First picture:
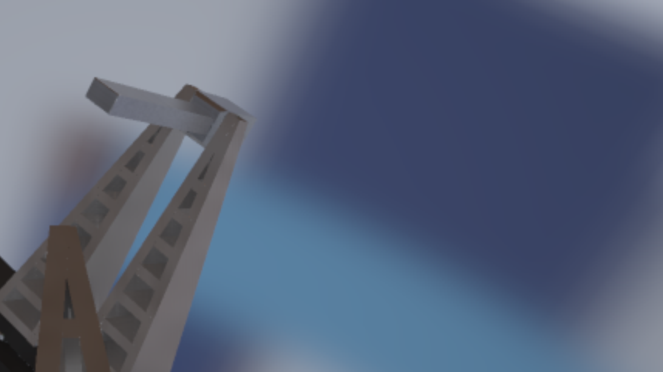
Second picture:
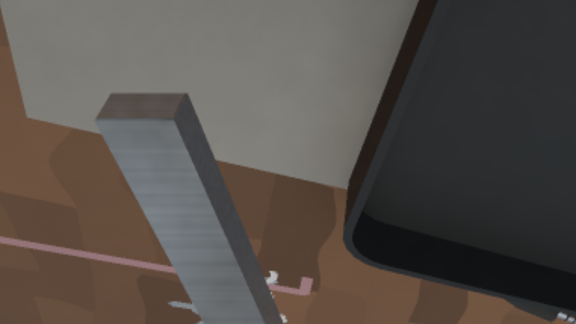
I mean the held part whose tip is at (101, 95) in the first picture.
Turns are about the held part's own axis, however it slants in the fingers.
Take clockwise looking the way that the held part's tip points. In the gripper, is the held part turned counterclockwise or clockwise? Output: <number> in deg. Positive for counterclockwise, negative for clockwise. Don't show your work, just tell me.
0
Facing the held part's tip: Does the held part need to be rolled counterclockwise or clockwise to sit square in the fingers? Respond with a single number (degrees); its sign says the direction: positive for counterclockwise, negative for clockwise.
0
